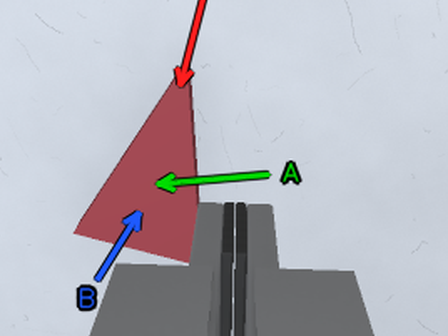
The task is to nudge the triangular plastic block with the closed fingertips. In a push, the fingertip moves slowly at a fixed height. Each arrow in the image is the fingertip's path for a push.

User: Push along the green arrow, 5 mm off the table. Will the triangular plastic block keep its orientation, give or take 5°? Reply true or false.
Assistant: true
